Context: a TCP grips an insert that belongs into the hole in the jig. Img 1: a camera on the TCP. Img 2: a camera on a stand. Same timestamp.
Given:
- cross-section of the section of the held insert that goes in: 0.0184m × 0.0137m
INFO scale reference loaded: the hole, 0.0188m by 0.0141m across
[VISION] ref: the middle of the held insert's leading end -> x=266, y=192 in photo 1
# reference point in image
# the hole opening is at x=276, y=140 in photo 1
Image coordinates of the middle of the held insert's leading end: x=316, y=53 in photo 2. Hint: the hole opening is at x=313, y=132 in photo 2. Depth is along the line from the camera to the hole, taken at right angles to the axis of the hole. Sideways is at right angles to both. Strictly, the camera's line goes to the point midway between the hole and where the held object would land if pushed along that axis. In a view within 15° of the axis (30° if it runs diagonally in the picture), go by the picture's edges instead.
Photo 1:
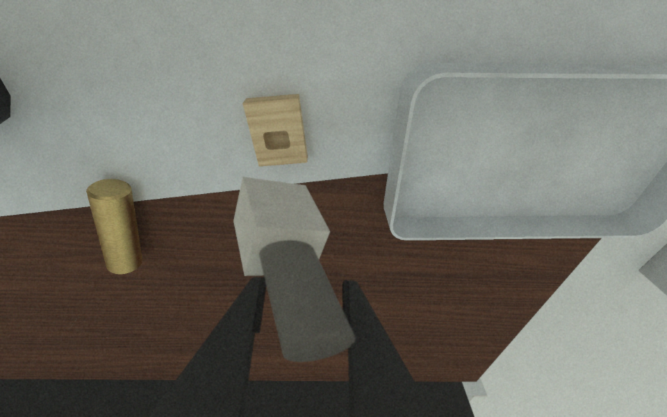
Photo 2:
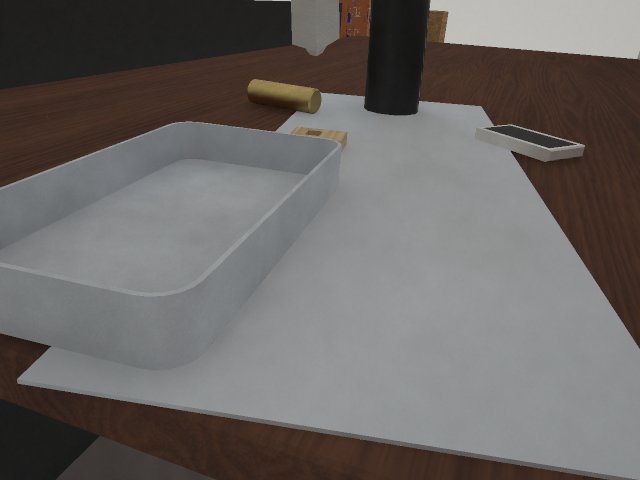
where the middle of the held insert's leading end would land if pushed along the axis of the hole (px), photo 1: x=280, y=141
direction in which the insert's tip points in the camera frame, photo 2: [0.01, 0.71, 0.70]
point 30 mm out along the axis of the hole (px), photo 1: x=271, y=158
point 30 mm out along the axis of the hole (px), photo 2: x=315, y=100
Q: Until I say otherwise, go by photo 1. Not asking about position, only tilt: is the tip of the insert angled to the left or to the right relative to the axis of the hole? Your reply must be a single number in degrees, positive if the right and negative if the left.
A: -17.2
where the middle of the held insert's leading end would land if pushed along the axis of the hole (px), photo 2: x=312, y=133
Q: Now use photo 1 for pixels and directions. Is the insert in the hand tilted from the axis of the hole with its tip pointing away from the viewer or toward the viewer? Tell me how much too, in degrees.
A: 8.4 degrees away
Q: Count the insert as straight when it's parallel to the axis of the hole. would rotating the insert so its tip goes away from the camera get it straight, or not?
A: no
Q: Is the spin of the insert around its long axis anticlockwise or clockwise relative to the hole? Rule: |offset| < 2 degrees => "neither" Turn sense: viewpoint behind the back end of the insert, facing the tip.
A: clockwise
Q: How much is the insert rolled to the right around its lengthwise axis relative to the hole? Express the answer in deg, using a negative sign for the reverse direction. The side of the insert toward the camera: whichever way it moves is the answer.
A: 24.7
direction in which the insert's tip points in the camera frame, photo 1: [-0.36, -0.54, 0.76]
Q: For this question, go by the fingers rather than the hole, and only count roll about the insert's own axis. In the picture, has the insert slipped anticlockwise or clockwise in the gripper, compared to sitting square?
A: clockwise
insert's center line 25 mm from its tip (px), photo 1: x=275, y=218
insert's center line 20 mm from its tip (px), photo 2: x=315, y=30
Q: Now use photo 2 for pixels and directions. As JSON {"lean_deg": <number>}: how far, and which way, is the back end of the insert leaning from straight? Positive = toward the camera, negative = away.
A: {"lean_deg": 18.7}
